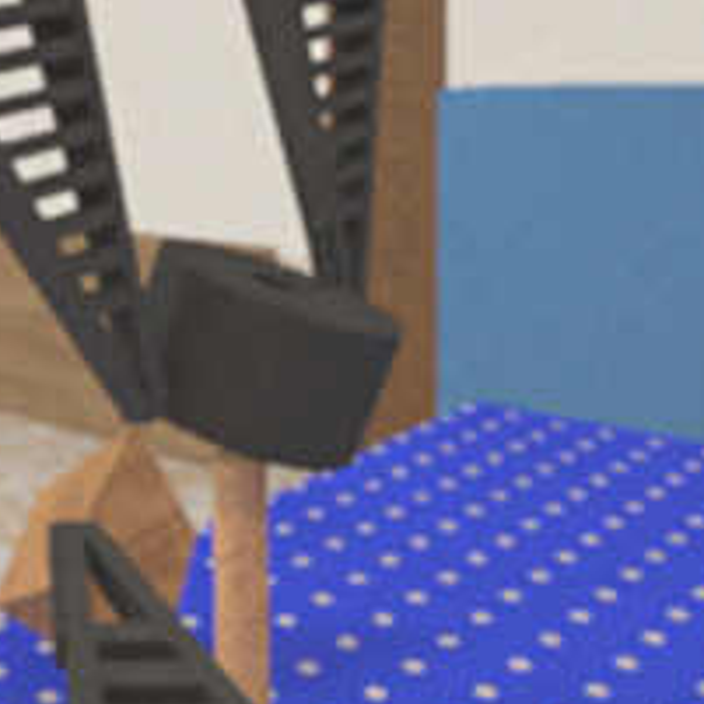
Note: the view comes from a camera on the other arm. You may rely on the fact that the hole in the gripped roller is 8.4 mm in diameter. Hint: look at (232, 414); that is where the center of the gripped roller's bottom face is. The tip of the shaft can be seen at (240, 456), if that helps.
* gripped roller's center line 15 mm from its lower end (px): (266, 320)

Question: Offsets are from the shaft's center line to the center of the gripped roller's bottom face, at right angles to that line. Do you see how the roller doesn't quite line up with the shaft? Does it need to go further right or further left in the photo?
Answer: It needs to go further right.

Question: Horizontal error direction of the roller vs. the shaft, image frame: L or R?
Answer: L
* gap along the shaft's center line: 6.0 mm
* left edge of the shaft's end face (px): (213, 455)
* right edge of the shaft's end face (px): (267, 456)

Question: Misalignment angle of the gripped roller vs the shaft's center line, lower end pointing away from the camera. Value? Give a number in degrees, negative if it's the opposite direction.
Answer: 1
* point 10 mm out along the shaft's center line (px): (239, 389)
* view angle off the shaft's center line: 72 degrees
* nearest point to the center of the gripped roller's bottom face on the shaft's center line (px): (239, 416)
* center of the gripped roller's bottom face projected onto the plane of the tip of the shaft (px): (232, 453)

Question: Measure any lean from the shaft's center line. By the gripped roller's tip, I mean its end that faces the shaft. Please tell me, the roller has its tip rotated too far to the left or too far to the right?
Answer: Too far to the left.

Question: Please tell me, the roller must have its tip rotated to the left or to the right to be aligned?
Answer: To the right.
